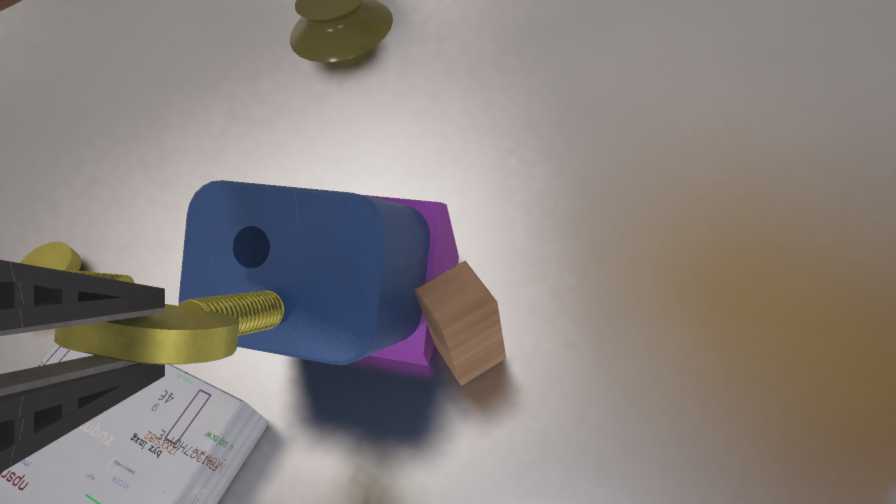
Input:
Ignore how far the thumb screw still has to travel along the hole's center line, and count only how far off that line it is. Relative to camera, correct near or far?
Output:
Far
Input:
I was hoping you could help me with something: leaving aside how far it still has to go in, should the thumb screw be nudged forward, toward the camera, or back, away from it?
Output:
back
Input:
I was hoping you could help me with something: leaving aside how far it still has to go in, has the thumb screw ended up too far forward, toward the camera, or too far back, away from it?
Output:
forward
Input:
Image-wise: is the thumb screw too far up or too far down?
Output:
Too far down
